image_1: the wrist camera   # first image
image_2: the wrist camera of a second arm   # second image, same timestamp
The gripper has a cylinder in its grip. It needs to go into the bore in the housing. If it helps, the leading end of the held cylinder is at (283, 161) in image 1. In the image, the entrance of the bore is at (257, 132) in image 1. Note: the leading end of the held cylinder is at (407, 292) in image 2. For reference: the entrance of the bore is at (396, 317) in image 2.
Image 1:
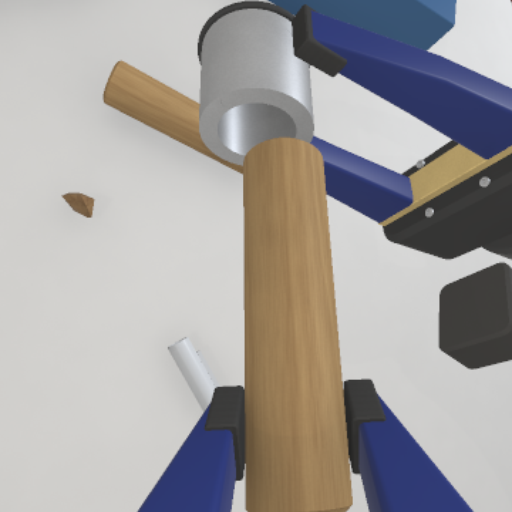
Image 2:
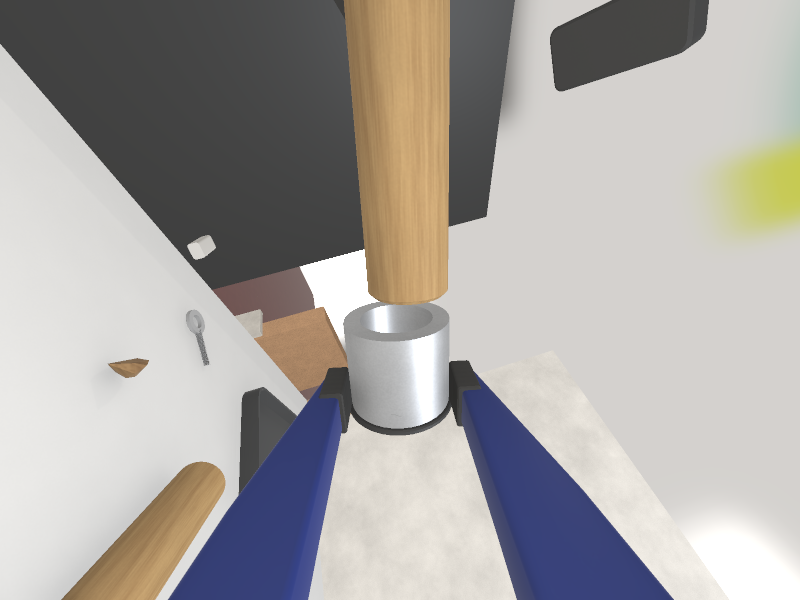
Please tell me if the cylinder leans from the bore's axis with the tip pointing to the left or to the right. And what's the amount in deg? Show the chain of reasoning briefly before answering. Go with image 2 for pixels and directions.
Tip at (407, 292)
50 mm back along its center line: (401, 134)
If it were straight, that would be at (401, 134)
The difference has a component of 0.0 px to the right
At about 3.33 px/mm, that's 0.0 / 3.33 = 0.0 mm
Its rear end leans asin(0.0 / 50) = 0° that way
Final answer: 0°

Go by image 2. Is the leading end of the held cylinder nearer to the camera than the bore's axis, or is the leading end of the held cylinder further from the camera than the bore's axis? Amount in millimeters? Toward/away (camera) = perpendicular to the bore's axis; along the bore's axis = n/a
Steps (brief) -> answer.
Image 2: tip at (407, 292), bore at (396, 317)
Image 1: tip at (283, 161), bore at (257, 132)
Let g be the gap along the axis, d the offset away from image 2's camera, and s the offset to the right in image 2
s ≈ 4.8 mm
In image 2 it looks 8.5 mm out along the axis: 0.92 g + 0.39 d - 0.01 s = 8.5
In image 1 it looks 8.9 mm across the axis (right is positive): -0.84 d + 0.54 s = 8.9
Solving: g = 12.5 mm, d = -7.5 mm
Final answer: 7.5 mm nearer

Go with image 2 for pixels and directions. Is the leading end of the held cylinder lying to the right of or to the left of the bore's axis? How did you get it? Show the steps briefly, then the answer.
Tip at (407, 292), bore at (396, 317)
Gap along the axis ≈ 12.4 mm
Pushed straight in, it lands at (409, 324)
Its miss has a component of 12.5 px to the right
Scale that way ≈ 2.64 px/mm
Offset = 12.5 / 2.64 = 4.7 mm
Final answer: Right

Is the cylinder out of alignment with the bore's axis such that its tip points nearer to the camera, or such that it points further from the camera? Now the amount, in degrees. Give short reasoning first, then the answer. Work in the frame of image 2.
Tip at (407, 292)
50 mm back along its center line: (401, 134)
If it were straight, that would be at (401, 134)
The difference has a component of 0.0 px further from the camera
At about 0.55 px/mm, that's 0.0 / 0.55 = 0.0 mm
Its rear end leans asin(0.0 / 50) = 0° that way
Final answer: 0°

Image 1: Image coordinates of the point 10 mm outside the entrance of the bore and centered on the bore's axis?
(257, 155)

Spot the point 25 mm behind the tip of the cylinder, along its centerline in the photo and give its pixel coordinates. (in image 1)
(286, 223)

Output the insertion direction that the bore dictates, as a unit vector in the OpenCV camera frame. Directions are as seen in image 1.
[-0.05, -0.93, 0.36]

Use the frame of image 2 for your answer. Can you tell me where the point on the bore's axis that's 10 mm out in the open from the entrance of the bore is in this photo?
(394, 292)

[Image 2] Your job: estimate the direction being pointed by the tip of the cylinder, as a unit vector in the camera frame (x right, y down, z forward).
[0.04, 0.94, 0.34]

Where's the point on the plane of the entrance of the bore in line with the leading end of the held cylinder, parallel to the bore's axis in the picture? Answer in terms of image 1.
(282, 132)
